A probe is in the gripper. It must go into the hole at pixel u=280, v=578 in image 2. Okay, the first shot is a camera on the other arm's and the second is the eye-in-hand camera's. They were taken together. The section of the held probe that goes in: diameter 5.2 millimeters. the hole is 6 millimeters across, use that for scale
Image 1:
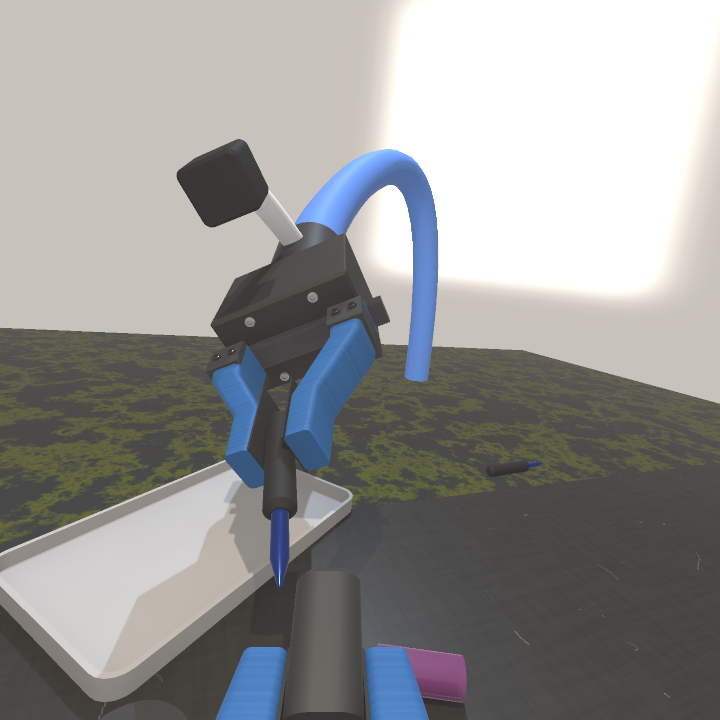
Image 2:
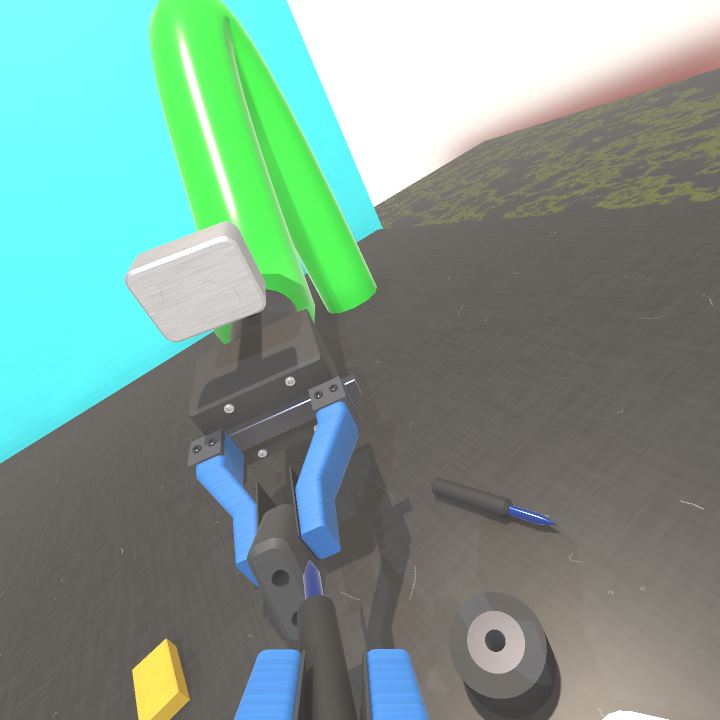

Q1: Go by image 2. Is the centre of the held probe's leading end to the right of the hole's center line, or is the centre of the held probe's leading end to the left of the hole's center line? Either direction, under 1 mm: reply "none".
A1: Right

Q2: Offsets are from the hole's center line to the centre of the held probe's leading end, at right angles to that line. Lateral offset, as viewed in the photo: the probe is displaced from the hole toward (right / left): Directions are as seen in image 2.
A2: Right

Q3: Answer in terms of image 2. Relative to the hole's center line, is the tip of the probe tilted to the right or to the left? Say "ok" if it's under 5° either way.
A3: Left

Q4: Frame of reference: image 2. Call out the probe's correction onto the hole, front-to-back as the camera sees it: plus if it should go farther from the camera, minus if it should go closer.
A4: +7.5 mm
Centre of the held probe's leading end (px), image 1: (279, 587)
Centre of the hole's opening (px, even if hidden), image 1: (324, 592)
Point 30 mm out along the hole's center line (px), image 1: (329, 494)
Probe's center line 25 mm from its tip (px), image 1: (279, 508)
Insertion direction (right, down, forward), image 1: [0.02, 0.53, -0.85]
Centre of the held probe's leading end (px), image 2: (309, 561)
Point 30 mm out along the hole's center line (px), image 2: (262, 651)
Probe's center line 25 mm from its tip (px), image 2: (316, 614)
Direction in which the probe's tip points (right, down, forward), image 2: [-0.19, -0.09, 0.98]
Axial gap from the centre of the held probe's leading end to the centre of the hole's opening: 0.2 mm
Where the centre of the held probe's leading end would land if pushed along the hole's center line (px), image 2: (309, 560)
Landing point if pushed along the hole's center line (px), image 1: (279, 588)

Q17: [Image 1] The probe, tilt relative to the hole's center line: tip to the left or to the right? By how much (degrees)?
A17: 7° right

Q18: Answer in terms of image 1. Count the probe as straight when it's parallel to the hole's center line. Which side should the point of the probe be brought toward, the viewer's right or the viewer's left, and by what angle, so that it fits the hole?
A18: The viewer's left, 7°
